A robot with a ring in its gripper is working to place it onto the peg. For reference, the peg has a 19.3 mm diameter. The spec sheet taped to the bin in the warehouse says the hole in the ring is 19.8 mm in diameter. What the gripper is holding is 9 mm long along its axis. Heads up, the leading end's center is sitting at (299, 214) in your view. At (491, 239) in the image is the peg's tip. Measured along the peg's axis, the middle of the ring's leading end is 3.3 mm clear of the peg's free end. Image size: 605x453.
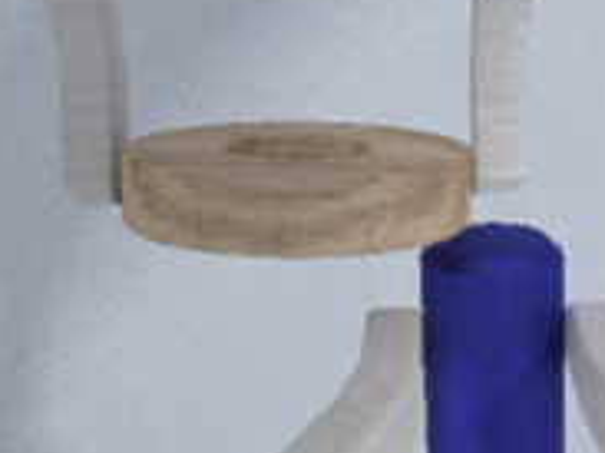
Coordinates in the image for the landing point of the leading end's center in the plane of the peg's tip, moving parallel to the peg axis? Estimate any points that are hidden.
(300, 238)
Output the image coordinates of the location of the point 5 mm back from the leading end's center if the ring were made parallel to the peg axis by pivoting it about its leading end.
(297, 178)
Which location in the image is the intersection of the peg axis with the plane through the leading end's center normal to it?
(490, 215)
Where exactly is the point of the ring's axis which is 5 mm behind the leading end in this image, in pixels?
(299, 178)
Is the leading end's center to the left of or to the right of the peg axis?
left
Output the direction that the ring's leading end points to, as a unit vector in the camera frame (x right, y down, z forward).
[-0.03, 0.99, 0.16]
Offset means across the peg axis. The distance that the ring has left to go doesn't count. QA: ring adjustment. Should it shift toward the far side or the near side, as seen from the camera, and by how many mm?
Near side, 4.1 mm
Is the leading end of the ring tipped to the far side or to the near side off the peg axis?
near side
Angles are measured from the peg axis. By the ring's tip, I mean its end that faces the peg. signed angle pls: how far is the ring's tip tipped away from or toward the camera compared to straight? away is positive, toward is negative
-4°
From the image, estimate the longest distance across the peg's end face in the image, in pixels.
115 px
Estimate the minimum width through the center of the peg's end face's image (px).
35 px
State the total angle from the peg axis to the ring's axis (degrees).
5°
